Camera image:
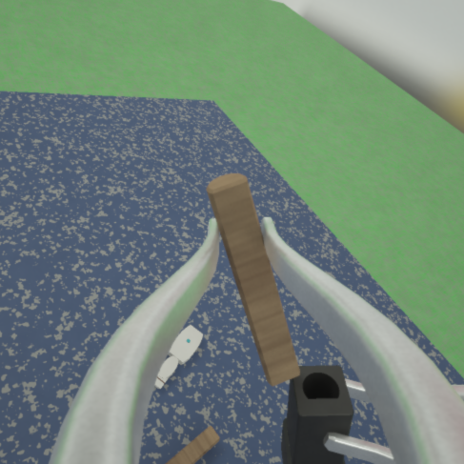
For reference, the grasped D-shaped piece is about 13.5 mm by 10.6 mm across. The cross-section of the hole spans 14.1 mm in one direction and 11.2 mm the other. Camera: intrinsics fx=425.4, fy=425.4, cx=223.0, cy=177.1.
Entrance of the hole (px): [320, 388]
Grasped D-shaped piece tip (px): [283, 375]
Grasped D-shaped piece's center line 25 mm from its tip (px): [268, 325]
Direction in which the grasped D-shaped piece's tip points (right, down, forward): [0.27, 0.89, 0.36]
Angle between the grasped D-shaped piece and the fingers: 80 degrees
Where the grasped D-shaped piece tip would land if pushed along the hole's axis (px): [282, 380]
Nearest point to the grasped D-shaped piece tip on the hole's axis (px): [321, 383]

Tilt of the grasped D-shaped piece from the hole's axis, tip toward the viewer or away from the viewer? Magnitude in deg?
4 degrees toward

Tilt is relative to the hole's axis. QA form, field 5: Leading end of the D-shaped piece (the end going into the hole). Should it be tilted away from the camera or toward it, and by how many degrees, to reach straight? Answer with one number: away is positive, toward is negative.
4°

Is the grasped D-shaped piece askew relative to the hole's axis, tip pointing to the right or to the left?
Right

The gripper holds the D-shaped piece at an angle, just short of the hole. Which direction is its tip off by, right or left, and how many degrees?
Right, 16 degrees

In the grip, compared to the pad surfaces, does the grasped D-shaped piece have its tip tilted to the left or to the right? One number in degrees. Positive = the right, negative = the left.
14

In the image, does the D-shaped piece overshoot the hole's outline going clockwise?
No.

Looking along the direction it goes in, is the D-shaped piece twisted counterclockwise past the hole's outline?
Yes.
